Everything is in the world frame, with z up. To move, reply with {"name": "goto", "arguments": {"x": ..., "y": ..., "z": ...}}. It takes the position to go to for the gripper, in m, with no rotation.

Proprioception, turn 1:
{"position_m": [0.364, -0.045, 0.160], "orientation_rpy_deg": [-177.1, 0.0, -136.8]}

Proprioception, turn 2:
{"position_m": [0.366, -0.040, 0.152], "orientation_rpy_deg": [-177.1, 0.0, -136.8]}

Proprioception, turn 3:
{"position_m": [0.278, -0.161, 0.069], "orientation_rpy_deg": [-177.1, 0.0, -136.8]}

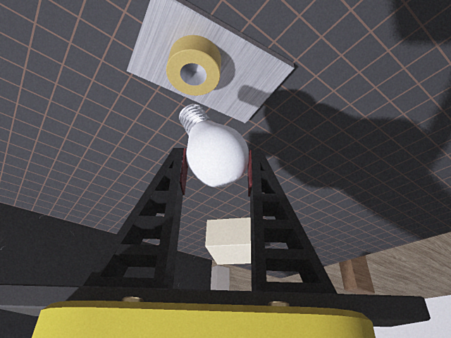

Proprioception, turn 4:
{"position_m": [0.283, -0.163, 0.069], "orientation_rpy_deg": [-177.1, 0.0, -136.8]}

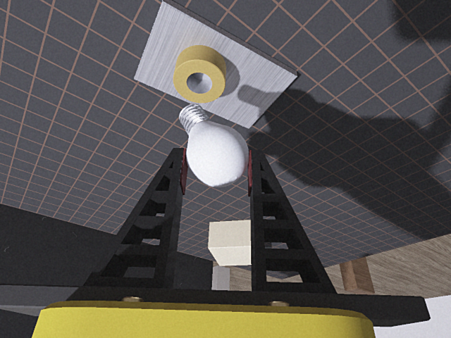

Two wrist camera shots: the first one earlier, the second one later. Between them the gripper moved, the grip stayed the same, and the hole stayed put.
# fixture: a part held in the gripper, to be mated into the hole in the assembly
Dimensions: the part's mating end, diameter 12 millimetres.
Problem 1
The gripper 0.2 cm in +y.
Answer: {"name": "goto", "arguments": {"x": 0.283, "y": -0.161, "z": 0.069}}
